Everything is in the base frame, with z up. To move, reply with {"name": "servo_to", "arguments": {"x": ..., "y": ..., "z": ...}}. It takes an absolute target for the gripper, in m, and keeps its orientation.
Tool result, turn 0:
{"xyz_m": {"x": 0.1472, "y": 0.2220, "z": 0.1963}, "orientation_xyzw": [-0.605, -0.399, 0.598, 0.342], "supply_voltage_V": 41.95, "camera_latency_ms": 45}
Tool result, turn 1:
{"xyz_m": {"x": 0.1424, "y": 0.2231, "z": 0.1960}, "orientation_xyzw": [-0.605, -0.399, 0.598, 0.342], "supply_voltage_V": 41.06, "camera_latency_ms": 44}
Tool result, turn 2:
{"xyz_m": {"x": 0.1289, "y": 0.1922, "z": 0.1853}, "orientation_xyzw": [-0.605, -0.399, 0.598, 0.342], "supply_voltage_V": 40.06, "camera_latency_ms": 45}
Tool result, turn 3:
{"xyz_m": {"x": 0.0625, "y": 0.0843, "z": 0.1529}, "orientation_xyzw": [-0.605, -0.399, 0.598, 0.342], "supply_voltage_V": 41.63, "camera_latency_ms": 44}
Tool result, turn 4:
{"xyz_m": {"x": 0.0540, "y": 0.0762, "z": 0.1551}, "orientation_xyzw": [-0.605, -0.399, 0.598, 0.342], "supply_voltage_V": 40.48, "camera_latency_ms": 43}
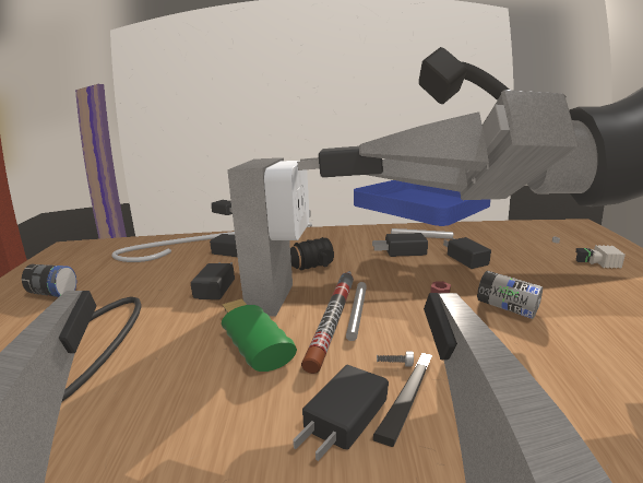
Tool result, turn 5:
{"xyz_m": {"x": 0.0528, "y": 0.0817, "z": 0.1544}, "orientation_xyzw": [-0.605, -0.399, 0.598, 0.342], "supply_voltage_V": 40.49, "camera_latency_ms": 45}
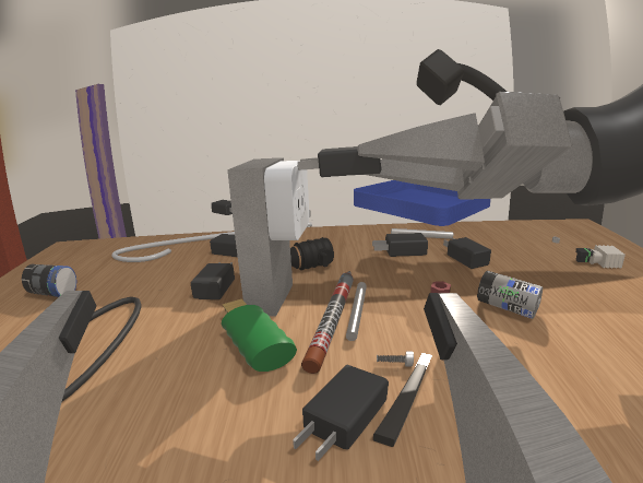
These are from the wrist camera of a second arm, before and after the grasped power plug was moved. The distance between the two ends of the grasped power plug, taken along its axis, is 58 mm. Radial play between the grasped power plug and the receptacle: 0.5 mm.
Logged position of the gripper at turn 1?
{"x": 0.1424, "y": 0.2231, "z": 0.1960}
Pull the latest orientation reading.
[-0.605, -0.399, 0.598, 0.342]
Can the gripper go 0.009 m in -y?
{"name": "servo_to", "arguments": {"x": 0.0528, "y": 0.0727, "z": 0.1544}}
